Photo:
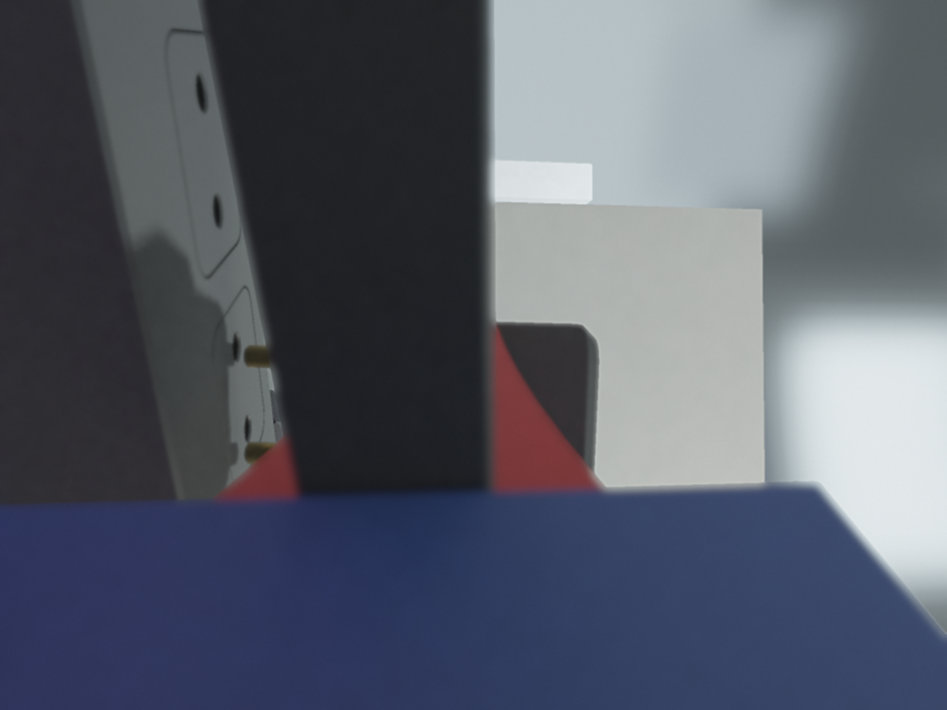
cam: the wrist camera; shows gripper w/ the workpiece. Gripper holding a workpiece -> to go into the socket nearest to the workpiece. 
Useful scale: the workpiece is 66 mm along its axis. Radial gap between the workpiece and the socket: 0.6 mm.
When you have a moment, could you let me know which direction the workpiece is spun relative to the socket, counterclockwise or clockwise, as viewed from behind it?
Clockwise
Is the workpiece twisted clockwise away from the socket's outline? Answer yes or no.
Yes
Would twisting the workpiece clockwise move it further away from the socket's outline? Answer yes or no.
Yes
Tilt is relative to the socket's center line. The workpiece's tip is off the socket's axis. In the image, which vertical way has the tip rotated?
Up
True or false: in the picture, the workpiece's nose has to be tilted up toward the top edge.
False
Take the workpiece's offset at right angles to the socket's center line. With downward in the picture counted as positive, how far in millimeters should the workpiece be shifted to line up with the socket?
-3 mm
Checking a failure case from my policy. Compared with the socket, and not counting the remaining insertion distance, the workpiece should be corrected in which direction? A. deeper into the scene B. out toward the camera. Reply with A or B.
A
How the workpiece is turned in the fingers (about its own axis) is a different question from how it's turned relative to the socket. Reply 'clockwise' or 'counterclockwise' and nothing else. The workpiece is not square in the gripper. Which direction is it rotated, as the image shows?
clockwise
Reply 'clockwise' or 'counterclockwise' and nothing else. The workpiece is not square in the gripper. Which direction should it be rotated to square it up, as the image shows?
counterclockwise
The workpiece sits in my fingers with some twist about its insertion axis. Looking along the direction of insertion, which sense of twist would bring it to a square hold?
Counterclockwise
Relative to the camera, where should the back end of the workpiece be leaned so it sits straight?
Away from the camera
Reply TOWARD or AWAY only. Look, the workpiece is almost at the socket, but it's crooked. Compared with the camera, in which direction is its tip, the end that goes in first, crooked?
AWAY
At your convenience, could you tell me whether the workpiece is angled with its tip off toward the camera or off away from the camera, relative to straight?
Away
